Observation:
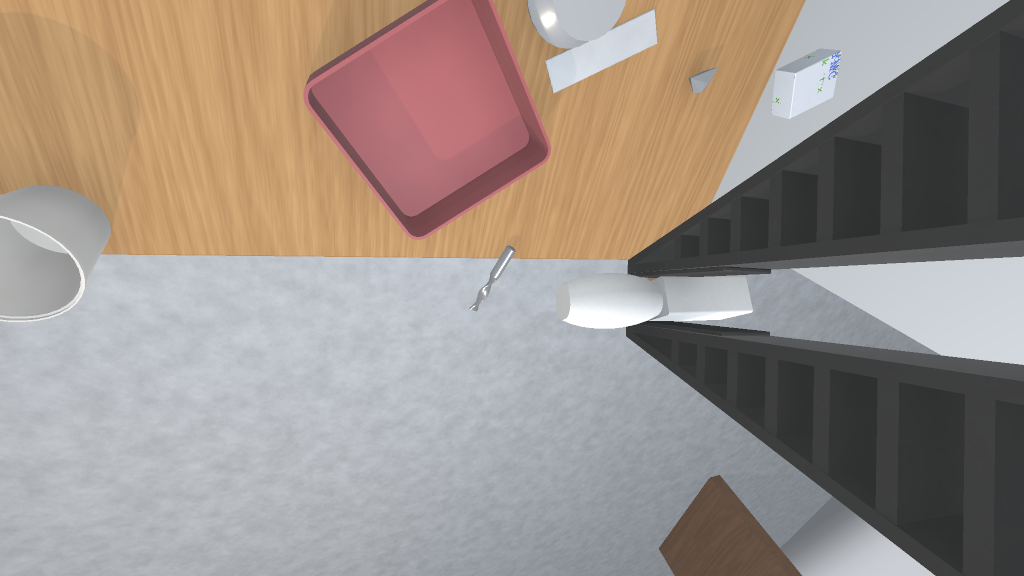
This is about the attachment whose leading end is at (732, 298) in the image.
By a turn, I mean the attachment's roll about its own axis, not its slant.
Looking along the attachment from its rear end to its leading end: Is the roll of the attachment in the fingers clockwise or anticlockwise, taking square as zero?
Anticlockwise
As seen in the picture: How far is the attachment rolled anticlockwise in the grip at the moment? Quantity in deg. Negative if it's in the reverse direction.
14
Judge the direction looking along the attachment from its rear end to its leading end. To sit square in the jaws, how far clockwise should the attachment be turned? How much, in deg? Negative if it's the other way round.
14
